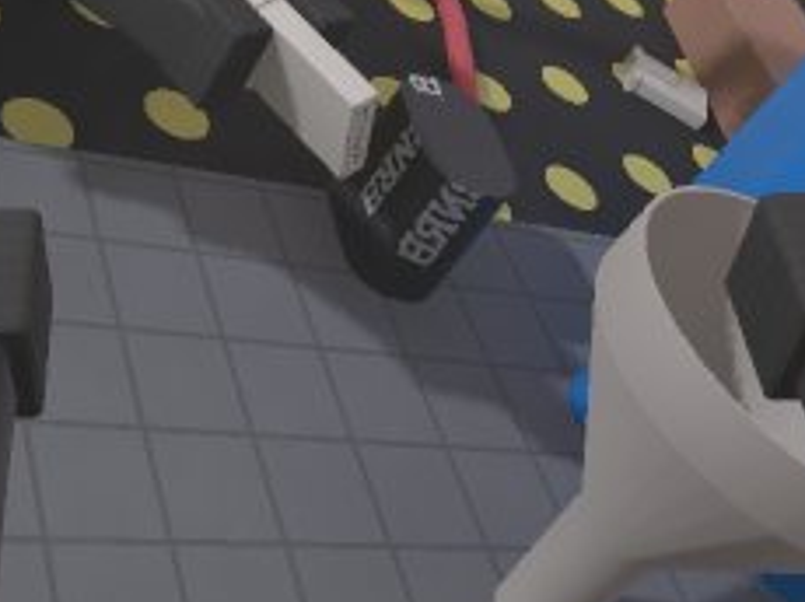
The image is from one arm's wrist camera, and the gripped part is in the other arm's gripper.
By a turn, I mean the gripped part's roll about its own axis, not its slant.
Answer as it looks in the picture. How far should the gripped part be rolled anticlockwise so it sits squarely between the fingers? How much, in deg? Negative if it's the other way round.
-26

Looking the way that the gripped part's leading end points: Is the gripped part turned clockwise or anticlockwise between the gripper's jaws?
clockwise

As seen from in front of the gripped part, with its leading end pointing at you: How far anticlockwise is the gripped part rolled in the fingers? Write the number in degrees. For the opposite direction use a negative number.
26

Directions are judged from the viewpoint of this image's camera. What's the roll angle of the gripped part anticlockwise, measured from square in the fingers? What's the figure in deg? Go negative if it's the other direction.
26

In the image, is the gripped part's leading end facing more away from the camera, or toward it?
toward
